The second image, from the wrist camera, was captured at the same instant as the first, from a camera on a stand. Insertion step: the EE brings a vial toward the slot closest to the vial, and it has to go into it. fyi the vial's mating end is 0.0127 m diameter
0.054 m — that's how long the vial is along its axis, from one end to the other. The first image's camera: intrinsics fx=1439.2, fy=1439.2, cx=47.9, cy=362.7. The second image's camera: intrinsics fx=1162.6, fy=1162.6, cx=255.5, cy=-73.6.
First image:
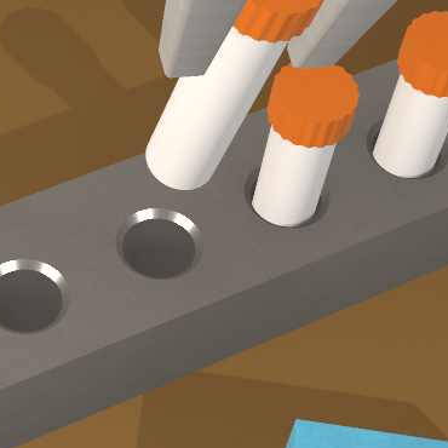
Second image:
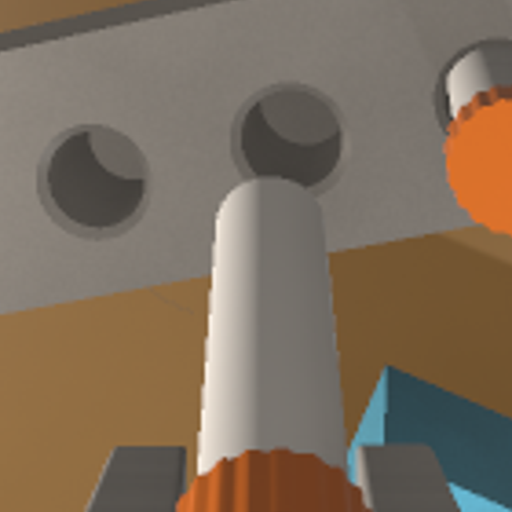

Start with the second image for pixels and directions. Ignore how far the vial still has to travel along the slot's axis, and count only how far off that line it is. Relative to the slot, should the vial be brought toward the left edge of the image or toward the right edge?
It should be brought toward the left edge.
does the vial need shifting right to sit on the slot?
no
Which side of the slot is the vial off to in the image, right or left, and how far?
Right, 0.8 mm
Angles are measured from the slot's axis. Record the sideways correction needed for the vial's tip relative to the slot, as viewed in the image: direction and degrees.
Right, 9°
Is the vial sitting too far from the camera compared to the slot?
Yes
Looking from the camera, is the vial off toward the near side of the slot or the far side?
Far side
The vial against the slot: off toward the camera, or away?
away
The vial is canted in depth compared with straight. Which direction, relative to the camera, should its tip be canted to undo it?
Away from the camera
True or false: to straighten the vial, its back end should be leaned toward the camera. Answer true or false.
true
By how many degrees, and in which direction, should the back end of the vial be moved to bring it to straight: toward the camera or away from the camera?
7°, toward the camera
